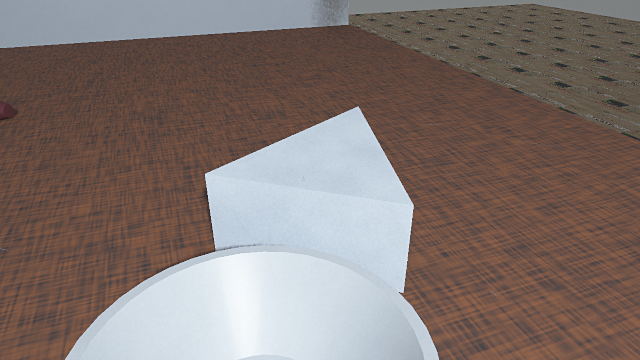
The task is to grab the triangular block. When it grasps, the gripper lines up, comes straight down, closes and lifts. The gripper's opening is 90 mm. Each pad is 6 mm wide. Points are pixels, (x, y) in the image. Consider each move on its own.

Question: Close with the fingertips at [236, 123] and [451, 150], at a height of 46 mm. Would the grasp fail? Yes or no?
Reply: Yes

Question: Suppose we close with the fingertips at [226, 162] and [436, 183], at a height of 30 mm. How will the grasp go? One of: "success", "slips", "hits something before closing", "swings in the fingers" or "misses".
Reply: success

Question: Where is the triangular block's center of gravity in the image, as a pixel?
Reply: [326, 193]

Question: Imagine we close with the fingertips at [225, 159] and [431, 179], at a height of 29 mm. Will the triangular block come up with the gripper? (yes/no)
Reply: yes

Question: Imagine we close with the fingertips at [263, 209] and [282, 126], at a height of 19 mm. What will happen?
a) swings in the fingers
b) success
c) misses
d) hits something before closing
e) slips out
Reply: d

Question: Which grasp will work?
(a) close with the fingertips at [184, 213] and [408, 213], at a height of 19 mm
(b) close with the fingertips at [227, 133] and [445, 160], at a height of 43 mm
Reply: (a)

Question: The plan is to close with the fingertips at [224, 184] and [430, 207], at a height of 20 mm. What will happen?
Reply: It's held firmly, and lifts cleanly.

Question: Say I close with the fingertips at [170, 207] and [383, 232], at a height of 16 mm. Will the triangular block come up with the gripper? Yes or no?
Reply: No
